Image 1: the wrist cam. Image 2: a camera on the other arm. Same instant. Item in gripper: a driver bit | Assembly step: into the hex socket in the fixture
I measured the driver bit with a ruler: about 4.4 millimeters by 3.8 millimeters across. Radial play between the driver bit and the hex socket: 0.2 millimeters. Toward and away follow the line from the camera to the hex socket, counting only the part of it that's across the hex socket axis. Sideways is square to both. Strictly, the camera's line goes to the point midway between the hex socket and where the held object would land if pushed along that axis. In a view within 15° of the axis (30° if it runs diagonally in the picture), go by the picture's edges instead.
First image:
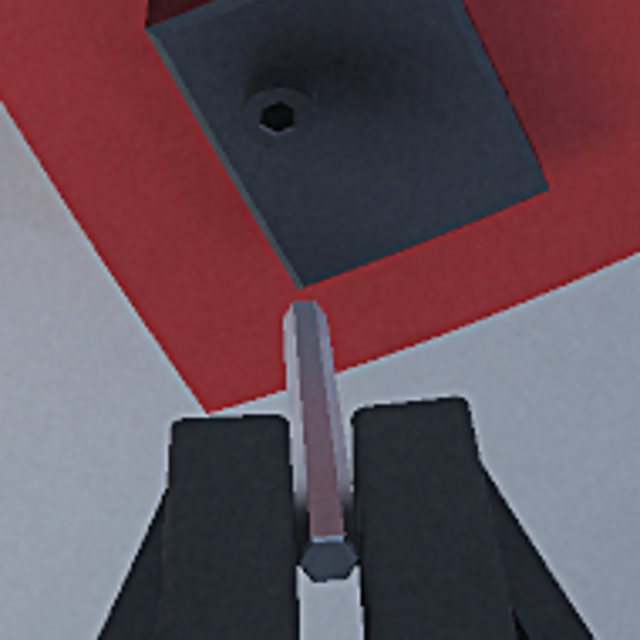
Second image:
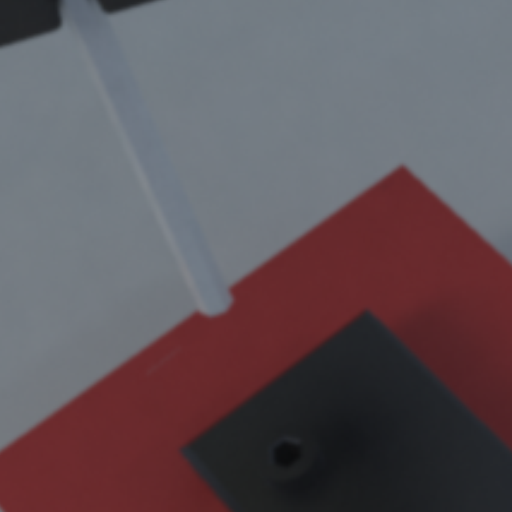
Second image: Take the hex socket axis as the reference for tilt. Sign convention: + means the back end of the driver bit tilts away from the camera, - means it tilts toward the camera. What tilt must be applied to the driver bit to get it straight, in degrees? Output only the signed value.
-22

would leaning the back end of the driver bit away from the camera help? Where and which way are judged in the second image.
no

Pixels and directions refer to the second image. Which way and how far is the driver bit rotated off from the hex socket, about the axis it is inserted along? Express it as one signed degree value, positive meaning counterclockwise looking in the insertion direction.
-21°

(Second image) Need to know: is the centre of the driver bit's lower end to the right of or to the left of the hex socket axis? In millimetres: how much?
Right, 2 mm

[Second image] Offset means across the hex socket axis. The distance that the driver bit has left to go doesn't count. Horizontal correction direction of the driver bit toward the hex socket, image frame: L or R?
L

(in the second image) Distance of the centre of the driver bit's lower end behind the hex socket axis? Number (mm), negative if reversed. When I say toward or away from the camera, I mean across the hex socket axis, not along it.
0

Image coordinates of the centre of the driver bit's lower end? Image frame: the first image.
(304,317)

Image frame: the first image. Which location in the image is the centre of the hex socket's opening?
(278,118)

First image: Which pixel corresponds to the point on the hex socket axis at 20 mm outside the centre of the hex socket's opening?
(283,205)

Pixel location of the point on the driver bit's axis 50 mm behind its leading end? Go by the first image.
(325,525)

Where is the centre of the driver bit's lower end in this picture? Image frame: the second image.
(217,307)

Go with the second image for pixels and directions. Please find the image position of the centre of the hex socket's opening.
(285,452)

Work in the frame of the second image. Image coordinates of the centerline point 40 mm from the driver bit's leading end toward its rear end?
(94,35)

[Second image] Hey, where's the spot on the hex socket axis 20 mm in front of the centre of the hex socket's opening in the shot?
(251,392)

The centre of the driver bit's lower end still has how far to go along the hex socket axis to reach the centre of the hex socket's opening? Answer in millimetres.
42 mm

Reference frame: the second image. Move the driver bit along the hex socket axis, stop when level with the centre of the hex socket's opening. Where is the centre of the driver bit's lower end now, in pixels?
(294,446)

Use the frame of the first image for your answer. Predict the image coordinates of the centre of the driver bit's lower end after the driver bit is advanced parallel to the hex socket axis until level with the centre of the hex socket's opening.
(290,115)

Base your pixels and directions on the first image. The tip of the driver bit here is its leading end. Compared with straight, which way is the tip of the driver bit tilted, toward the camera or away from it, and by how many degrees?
Away from the camera, 22°
